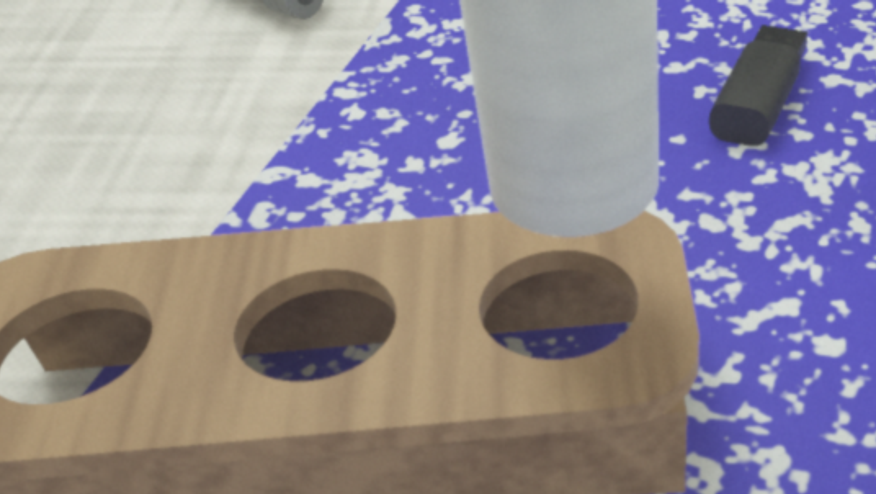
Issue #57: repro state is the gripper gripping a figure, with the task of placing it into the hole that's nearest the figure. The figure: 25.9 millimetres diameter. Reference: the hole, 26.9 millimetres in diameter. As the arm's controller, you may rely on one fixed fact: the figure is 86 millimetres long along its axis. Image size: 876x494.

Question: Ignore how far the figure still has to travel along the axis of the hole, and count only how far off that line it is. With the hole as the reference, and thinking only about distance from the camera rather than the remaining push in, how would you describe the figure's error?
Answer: Further from the camera than the target

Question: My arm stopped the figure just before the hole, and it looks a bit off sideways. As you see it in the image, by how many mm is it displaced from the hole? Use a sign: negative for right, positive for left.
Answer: -4.3 mm
